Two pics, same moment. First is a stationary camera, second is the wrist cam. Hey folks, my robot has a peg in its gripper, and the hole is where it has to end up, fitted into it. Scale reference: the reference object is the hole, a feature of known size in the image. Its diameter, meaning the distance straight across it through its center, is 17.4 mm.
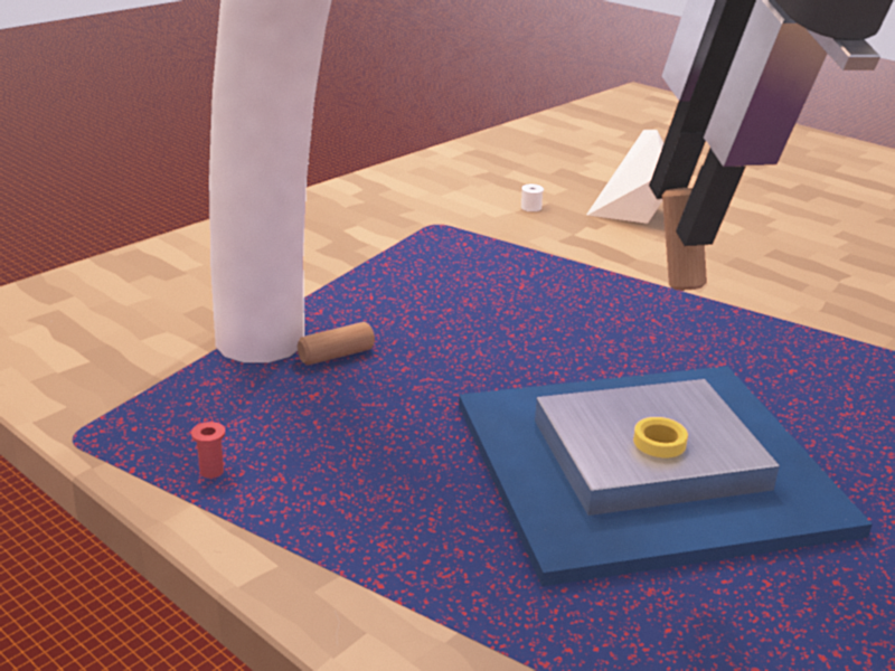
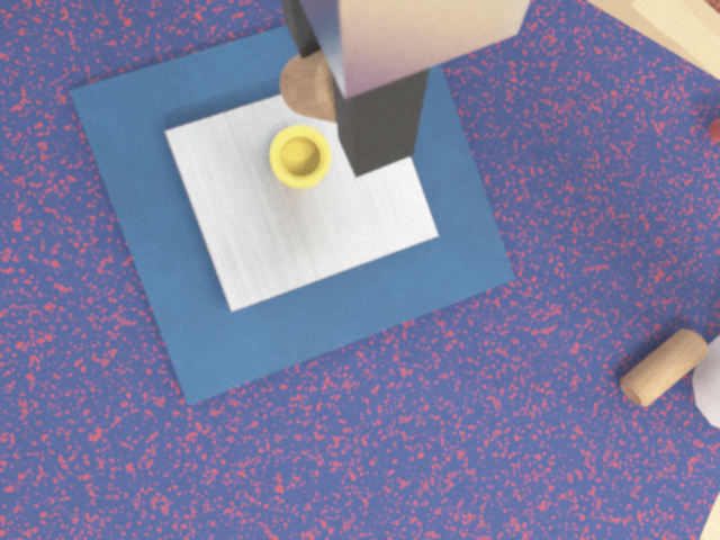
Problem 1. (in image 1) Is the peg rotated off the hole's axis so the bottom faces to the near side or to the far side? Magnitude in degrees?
near side, 16.0°
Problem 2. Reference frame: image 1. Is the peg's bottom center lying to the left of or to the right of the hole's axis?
right
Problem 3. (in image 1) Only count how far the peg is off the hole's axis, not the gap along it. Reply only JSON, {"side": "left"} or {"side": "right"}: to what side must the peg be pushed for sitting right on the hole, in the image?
{"side": "left"}
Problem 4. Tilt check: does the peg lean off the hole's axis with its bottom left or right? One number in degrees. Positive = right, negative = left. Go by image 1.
12.6
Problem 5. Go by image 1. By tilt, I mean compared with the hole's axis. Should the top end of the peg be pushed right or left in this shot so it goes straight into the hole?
Right.
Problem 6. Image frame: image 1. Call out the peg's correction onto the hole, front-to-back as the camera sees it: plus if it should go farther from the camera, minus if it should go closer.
+2.9 mm
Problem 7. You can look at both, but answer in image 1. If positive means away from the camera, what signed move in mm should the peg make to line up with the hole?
+2.9 mm
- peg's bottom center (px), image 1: (688, 287)
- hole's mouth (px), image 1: (661, 431)
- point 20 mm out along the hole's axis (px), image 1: (666, 397)
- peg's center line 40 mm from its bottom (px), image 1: (682, 200)
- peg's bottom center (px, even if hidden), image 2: (308, 85)
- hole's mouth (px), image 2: (300, 155)
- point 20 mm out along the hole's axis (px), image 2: (302, 144)
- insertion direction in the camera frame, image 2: [-0.14, 0.01, 0.99]
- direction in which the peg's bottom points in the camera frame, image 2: [-0.31, -0.29, 0.91]
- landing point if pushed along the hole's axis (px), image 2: (297, 148)
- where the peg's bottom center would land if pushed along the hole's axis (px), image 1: (664, 434)
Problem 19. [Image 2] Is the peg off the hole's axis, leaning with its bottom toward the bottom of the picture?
no
